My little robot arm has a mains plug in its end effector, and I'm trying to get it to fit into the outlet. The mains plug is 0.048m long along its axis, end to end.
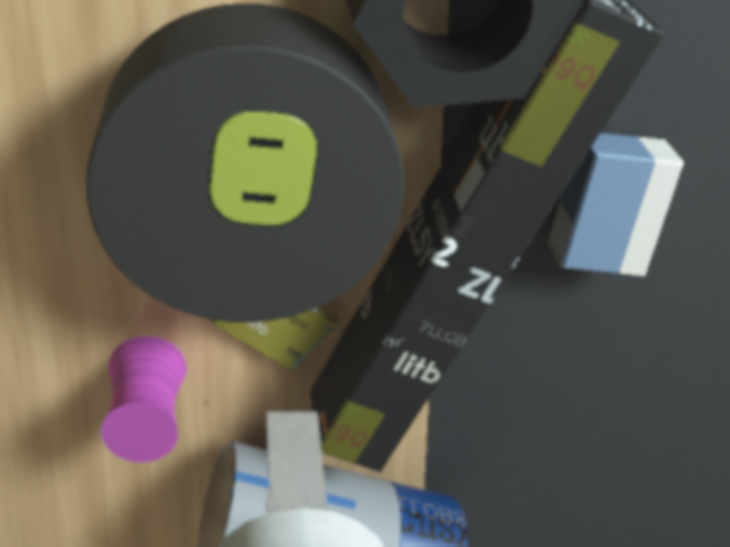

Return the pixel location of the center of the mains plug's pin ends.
(290, 453)
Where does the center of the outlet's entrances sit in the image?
(262, 170)
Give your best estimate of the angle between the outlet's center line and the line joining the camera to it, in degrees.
29 degrees
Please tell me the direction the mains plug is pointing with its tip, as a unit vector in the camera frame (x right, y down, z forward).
[0.00, -0.40, 0.92]
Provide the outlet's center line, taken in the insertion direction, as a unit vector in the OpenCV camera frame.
[0.00, -0.40, 0.92]
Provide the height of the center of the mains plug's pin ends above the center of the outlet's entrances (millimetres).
79.3 mm
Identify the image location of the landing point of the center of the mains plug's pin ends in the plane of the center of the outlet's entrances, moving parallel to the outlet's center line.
(270, 158)
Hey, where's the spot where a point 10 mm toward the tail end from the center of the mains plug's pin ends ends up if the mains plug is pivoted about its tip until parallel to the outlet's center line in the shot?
(294, 515)
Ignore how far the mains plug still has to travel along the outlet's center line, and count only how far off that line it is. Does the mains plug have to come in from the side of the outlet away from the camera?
No
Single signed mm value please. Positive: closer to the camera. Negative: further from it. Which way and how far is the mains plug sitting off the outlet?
2.6
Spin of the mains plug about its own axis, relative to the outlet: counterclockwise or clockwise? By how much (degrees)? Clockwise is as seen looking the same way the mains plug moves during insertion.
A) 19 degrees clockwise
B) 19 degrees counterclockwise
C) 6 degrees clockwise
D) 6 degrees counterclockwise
D
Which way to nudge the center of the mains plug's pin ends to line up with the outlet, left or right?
Left
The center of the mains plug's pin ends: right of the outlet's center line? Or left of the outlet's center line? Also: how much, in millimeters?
Right, 1.7 mm
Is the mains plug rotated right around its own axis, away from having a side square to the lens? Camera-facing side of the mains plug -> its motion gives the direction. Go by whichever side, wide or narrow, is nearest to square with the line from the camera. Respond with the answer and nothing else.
Yes
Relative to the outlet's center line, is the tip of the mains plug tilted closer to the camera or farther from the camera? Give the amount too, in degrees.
0 degrees
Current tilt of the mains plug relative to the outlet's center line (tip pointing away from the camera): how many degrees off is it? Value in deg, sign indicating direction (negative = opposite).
0
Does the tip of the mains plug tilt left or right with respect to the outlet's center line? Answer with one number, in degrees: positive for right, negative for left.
0
